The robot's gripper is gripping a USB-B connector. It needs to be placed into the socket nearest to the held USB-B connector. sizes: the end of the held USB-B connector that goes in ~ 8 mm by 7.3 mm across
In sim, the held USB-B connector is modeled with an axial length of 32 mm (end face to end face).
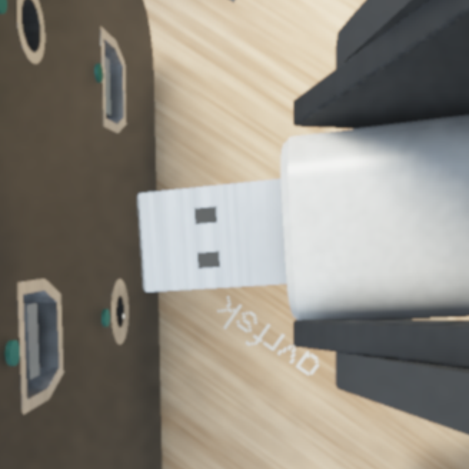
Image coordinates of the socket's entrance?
(42, 340)
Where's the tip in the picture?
(153, 243)
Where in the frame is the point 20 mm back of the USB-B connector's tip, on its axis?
(398, 223)
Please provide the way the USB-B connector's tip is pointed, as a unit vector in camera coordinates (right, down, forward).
[-0.94, 0.05, 0.34]
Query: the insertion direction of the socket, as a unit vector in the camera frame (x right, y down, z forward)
[-0.97, 0.00, 0.24]
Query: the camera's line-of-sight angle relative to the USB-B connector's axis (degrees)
72 deg
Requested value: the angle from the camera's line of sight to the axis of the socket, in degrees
69 deg
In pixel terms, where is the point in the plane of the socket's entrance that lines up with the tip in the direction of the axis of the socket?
(51, 245)
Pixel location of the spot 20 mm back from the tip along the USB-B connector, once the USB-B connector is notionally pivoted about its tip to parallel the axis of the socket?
(397, 237)
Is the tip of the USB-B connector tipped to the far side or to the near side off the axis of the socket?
far side
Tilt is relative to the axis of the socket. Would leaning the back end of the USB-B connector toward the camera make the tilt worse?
Yes
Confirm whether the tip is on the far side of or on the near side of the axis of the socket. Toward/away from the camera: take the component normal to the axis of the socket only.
far side
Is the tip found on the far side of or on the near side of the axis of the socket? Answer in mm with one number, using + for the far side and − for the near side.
2.4
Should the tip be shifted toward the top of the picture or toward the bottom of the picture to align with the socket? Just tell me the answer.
down
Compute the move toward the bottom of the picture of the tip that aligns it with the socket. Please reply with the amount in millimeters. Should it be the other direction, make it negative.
8.4
